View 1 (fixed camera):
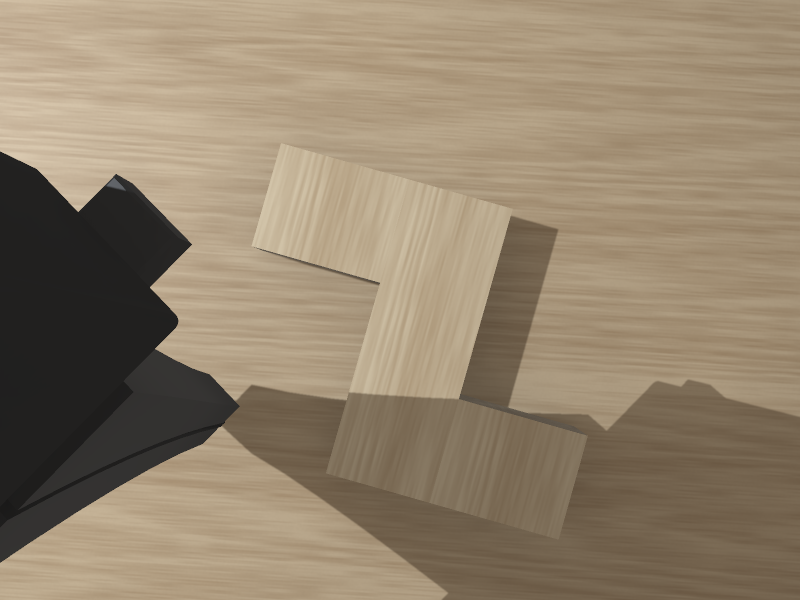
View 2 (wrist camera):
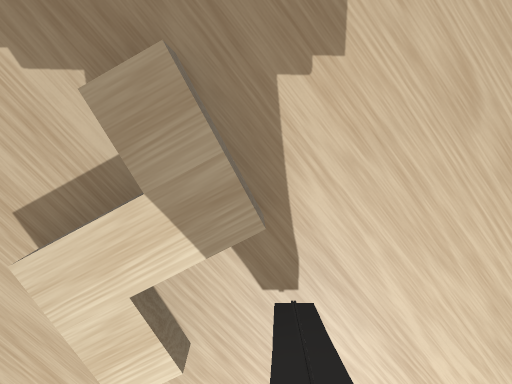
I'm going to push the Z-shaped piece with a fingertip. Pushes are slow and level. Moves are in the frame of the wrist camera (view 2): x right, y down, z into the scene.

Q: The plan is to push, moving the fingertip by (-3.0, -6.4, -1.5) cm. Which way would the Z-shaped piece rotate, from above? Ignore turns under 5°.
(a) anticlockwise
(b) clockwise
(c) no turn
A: a
